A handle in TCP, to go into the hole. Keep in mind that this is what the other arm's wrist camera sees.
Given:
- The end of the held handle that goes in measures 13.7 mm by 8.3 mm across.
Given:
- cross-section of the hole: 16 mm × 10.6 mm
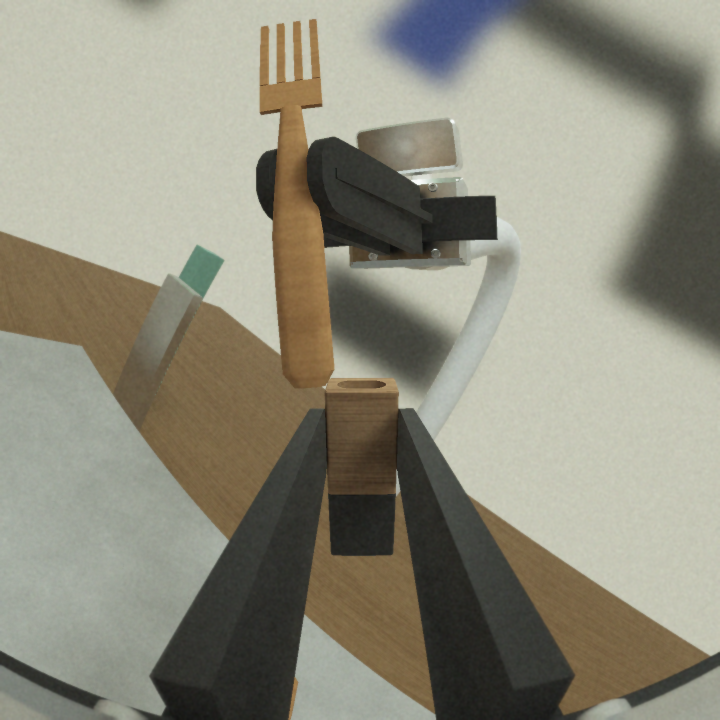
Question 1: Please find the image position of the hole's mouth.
x=361, y=384
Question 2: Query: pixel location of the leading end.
x=310, y=386
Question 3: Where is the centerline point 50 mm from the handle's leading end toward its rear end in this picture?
x=295, y=201
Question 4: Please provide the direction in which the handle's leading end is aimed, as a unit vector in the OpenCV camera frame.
[0.09, 1.00, 0.04]
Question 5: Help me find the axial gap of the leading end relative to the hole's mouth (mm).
6 mm
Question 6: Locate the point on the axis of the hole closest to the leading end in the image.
x=361, y=365
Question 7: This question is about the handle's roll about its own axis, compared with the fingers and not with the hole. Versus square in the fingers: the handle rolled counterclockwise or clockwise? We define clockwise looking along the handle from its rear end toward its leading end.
Counterclockwise
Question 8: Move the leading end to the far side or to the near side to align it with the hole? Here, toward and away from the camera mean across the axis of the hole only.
Far side
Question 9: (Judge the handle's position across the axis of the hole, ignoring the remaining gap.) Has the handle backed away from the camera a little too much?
No
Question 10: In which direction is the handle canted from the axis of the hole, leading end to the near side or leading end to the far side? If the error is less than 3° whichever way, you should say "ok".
Near side
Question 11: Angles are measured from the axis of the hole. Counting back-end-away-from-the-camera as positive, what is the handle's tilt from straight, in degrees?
9 degrees
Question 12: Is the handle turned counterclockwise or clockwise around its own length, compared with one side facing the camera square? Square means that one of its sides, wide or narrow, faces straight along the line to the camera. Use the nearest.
Clockwise
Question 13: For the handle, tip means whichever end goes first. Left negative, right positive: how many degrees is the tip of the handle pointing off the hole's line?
4°
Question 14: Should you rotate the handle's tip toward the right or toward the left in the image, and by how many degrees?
Toward the left, 4°
